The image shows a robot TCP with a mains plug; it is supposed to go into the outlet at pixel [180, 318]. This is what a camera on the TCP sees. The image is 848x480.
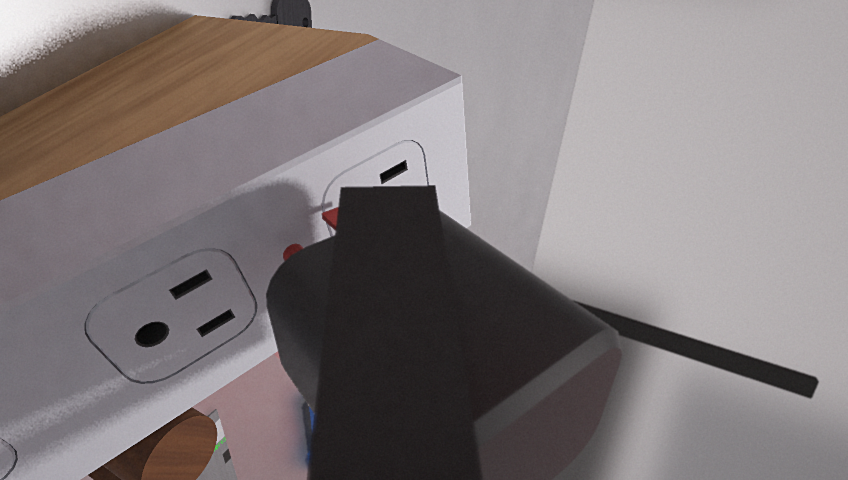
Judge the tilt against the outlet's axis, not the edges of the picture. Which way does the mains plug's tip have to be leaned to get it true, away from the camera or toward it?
Toward
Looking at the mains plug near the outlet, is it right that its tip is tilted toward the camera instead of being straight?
No
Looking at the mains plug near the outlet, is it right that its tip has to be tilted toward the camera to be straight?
Yes
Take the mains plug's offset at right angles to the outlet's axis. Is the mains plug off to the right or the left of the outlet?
It's off to the right.
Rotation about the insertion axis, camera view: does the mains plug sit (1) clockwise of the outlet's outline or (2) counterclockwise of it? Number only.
1
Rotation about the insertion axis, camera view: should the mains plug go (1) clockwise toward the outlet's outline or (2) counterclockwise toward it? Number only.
2
